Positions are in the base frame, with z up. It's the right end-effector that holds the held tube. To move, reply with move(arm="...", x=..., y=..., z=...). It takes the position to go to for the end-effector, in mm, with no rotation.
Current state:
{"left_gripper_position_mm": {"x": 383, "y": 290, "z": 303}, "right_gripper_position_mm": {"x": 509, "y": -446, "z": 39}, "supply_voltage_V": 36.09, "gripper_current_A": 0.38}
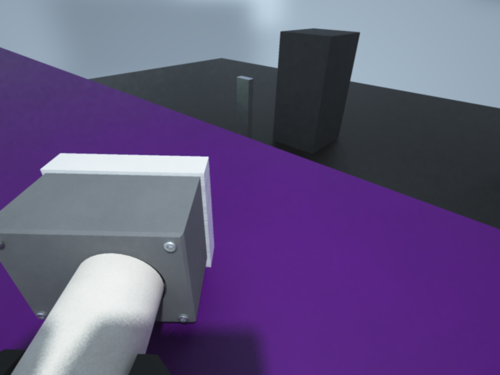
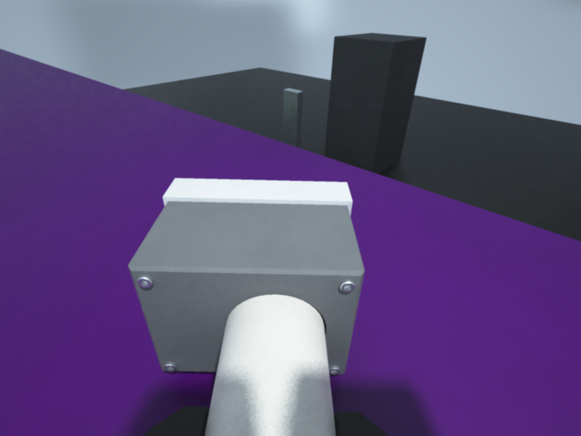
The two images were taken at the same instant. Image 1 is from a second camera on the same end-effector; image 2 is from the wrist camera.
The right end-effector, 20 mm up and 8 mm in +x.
move(arm="right", x=517, y=-446, z=59)
